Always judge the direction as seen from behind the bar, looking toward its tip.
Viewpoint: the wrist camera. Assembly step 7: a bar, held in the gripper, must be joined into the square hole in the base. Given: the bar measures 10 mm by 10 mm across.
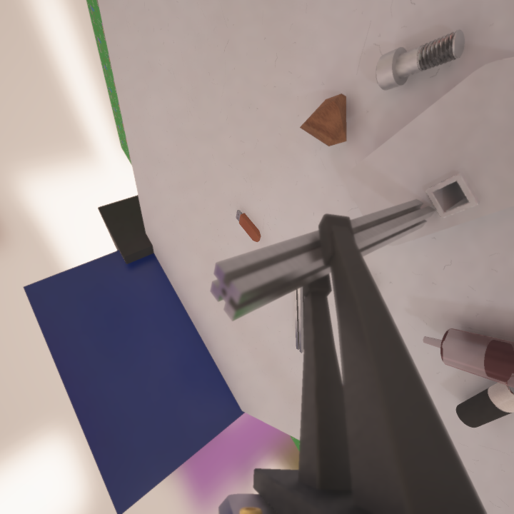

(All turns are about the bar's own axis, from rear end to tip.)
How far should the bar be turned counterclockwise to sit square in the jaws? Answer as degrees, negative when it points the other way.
-7.3
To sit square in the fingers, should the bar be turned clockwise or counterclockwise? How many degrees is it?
Clockwise, 7.3°
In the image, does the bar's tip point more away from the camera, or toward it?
Away
